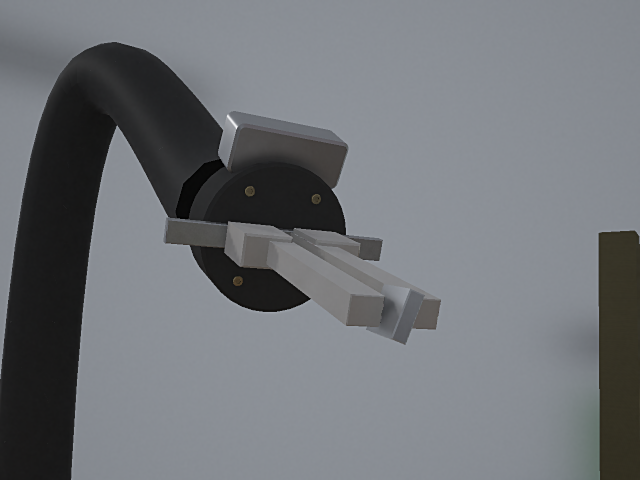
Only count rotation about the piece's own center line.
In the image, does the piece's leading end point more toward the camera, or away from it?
toward

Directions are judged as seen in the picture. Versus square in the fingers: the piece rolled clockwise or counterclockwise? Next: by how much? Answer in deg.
18° clockwise
